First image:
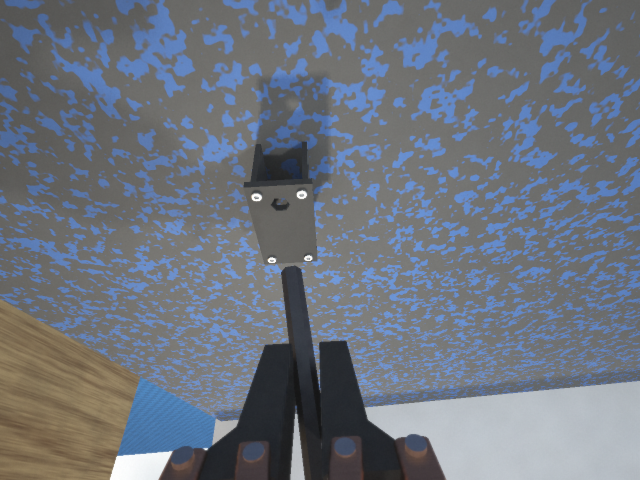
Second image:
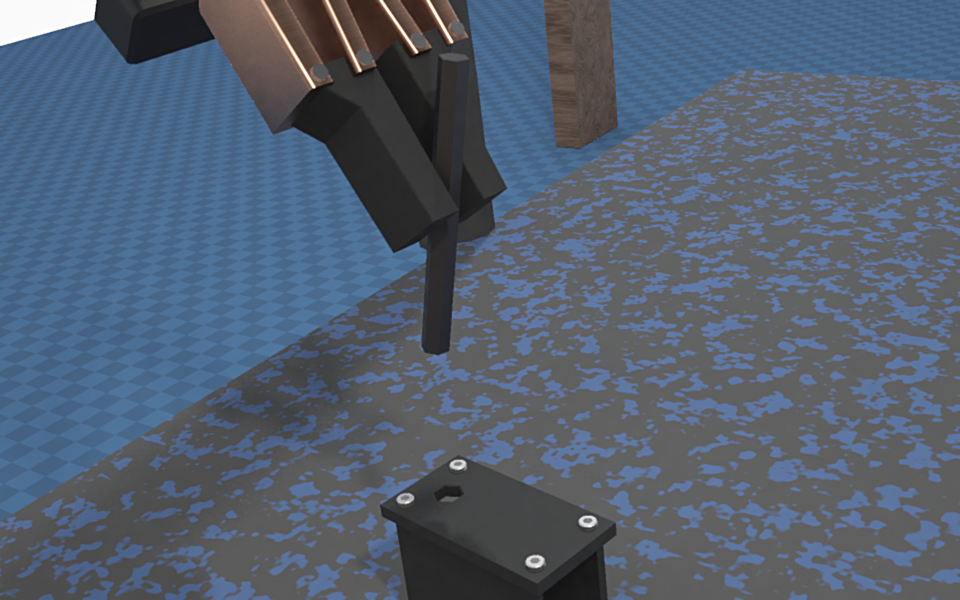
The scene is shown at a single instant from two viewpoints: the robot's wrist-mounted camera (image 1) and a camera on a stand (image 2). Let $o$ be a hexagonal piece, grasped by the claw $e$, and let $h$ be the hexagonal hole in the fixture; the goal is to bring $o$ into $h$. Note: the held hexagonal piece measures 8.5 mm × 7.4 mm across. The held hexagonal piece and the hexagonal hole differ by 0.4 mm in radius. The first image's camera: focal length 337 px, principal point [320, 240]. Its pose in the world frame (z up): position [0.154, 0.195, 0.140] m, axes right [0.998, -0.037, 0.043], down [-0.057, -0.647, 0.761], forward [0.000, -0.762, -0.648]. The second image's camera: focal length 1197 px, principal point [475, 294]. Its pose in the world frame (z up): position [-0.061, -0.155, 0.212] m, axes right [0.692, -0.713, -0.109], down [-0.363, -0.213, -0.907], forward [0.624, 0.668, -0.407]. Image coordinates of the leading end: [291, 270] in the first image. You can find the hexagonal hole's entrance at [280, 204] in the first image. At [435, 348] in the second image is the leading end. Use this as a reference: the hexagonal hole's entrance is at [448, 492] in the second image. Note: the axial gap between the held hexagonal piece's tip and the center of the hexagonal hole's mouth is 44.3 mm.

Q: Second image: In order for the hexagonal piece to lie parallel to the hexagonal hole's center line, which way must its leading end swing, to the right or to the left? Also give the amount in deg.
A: Right, 10°
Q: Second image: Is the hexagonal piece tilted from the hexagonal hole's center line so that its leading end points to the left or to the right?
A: Left
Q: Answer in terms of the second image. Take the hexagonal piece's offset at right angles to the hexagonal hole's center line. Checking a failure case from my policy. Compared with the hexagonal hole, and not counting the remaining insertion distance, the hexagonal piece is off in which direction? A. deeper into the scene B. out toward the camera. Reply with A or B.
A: A
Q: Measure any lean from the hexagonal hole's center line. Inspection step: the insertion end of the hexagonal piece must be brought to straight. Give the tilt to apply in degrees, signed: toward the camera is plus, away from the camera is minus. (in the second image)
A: 2°
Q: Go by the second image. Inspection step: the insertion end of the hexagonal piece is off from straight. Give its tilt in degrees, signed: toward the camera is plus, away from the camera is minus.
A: -2°
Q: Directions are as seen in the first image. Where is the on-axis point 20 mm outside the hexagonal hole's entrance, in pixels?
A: [279, 234]
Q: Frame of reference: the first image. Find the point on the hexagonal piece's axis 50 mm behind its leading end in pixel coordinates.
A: [308, 401]
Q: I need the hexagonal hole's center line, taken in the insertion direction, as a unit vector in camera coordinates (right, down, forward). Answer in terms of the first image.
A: [-0.04, -0.76, 0.65]
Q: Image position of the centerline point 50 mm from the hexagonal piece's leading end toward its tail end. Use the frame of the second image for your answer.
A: [445, 185]
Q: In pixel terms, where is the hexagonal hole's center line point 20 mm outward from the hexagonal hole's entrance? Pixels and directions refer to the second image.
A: [440, 435]
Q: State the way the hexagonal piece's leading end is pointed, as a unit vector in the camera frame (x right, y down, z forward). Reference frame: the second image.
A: [-0.07, 0.90, 0.42]
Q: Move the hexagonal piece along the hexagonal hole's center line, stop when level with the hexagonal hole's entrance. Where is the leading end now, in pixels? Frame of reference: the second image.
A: [453, 478]
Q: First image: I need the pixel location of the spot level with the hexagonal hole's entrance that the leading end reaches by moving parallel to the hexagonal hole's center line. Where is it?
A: [292, 197]
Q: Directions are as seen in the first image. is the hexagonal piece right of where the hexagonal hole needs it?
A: yes
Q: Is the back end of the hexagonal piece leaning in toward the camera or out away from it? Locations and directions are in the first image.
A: away
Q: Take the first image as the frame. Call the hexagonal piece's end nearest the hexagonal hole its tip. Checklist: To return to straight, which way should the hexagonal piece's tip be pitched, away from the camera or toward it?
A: The tip should be pitched 7° away from the camera.
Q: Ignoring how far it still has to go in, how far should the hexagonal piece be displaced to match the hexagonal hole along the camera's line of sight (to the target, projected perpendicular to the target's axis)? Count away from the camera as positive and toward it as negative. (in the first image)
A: +5.2 mm
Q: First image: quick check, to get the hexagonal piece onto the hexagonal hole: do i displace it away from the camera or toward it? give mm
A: away from the camera, 5.2 mm
